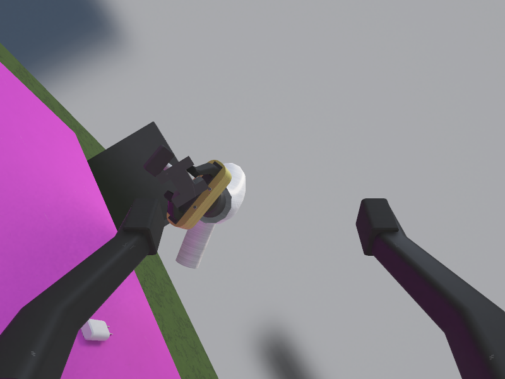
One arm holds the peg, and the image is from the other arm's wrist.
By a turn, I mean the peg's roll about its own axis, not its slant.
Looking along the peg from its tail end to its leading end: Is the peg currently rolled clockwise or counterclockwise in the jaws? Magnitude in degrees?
Counterclockwise, 18°
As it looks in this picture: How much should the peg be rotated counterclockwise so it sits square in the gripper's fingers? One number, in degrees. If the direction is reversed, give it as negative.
18
